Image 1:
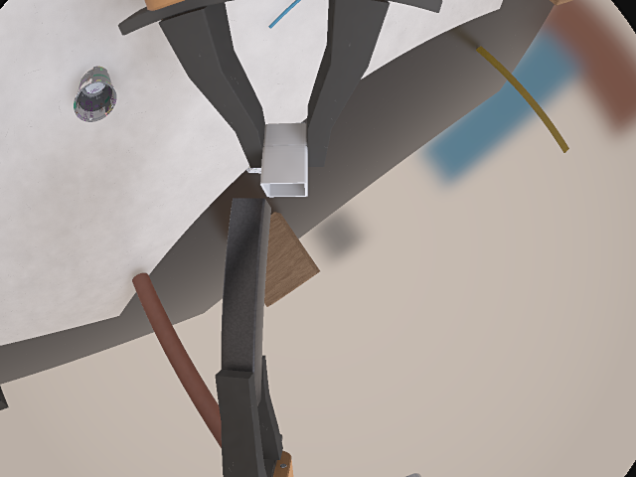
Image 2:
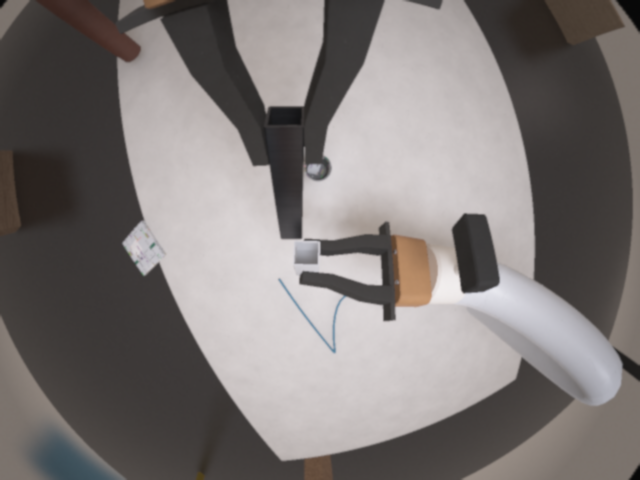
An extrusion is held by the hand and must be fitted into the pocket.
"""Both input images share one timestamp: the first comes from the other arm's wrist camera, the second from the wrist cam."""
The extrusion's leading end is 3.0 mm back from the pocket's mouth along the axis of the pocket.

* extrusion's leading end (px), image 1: (252, 203)
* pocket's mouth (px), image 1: (285, 190)
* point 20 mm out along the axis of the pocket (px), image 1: (284, 226)
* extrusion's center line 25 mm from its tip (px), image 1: (248, 244)
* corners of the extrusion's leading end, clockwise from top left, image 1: (231, 198), (265, 198), (271, 208), (242, 208)
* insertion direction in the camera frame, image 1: [0.00, -1.00, 0.09]
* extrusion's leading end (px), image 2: (291, 229)
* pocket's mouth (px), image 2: (306, 253)
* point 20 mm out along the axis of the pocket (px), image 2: (305, 244)
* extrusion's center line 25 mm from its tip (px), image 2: (290, 215)
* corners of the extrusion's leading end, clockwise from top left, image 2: (281, 220), (302, 220), (302, 239), (280, 239)
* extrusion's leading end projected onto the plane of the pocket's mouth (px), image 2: (291, 231)
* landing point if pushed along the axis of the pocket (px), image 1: (252, 198)
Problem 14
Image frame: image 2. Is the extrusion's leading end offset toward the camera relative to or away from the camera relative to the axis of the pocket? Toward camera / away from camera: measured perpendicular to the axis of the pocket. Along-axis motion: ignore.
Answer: away
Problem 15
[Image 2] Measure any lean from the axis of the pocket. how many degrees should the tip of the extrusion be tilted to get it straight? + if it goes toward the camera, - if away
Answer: -2°
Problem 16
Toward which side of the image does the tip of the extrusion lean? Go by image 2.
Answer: Left
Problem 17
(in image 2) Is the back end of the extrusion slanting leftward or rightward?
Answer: It slants rightward.
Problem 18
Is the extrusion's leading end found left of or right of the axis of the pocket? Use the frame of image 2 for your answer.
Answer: left
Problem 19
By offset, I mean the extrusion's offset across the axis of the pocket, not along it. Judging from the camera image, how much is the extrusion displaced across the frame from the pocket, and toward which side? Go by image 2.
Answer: 10 mm toward the left
